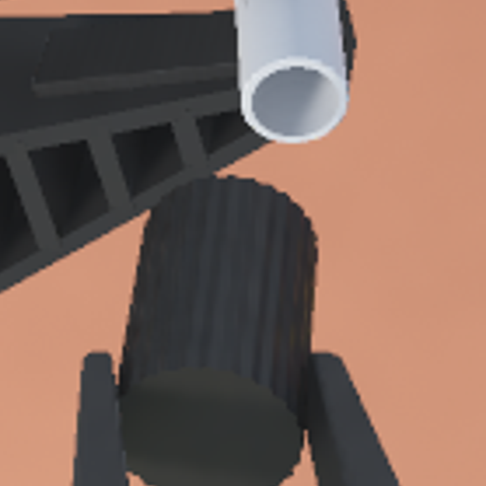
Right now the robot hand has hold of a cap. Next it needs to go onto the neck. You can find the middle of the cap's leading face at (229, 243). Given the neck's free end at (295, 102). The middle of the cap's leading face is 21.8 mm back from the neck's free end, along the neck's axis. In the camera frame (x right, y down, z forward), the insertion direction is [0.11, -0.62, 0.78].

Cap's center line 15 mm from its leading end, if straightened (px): (234, 358)
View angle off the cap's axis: 40°
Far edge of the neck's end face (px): (297, 144)
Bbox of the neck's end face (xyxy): [241, 59, 349, 144]
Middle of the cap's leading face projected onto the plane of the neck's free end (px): (223, 98)
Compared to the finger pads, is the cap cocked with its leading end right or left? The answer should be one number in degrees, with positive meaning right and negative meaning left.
12
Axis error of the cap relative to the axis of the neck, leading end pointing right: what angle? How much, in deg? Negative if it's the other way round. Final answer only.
6
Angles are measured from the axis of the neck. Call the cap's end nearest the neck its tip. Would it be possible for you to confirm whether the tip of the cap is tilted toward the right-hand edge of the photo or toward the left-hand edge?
It is tilted toward the right-hand edge.
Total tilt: 6°
